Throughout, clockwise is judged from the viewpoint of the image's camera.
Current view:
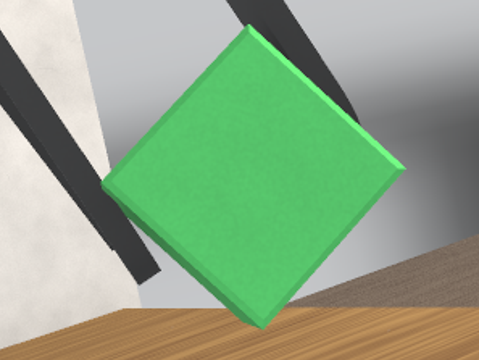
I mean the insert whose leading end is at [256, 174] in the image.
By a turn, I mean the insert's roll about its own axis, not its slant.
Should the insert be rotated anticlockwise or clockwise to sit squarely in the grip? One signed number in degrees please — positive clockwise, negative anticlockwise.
13.6

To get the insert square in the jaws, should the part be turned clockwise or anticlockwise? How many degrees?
clockwise, 13.6°

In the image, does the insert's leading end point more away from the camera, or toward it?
toward
